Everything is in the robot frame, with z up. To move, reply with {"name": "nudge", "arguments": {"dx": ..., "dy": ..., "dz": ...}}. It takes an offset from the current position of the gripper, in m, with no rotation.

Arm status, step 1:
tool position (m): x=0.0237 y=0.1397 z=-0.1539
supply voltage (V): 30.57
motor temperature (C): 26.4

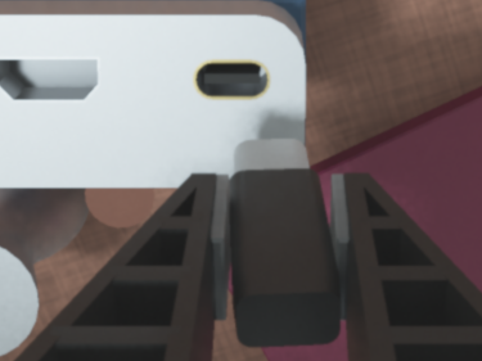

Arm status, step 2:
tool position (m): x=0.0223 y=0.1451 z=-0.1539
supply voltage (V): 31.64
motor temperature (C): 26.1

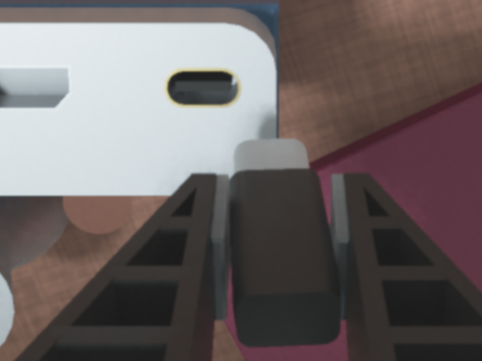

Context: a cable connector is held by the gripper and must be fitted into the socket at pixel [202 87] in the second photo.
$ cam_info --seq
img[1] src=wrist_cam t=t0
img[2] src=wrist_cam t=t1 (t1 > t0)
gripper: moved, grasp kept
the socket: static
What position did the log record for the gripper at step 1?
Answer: x=0.0237 y=0.1397 z=-0.1539
